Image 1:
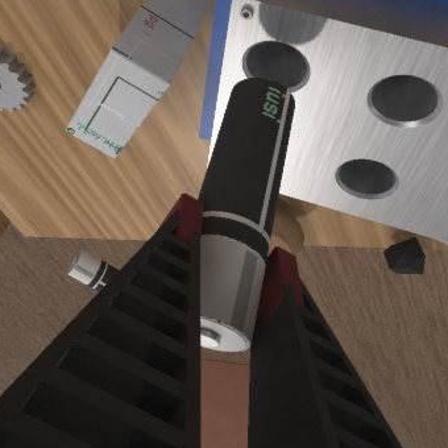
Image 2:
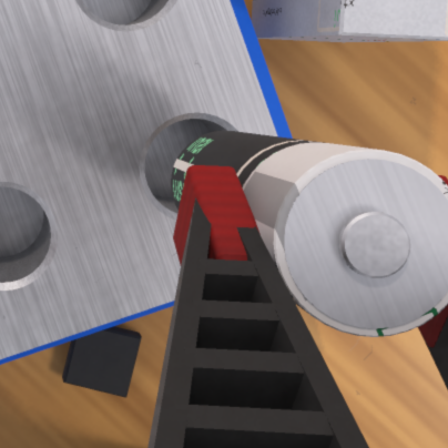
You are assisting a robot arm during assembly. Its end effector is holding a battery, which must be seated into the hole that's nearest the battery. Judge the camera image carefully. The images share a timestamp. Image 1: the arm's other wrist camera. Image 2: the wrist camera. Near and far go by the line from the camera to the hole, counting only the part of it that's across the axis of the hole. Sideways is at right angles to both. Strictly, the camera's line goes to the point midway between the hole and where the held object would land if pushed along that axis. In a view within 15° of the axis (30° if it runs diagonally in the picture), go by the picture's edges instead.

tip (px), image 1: (262, 99)
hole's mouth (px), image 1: (275, 68)
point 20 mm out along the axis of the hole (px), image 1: (264, 108)
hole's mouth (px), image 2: (195, 168)
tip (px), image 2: (225, 183)
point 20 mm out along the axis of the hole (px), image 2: (222, 183)
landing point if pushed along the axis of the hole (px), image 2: (202, 170)
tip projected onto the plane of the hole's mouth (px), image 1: (272, 65)

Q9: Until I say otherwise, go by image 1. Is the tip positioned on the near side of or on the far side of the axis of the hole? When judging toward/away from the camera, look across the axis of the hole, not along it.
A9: near side

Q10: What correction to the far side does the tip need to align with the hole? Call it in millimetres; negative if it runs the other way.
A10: +0.9

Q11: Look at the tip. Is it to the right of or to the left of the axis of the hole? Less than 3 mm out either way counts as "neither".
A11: neither

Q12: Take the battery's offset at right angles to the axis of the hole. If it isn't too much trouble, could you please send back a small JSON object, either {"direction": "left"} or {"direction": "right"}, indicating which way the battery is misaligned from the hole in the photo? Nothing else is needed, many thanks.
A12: {"direction": "left"}

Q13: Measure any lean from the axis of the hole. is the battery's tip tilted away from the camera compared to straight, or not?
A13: no

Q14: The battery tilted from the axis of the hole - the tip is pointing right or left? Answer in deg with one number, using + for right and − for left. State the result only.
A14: -2

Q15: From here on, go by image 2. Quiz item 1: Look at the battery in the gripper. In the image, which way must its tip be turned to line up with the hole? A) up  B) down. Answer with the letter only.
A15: A
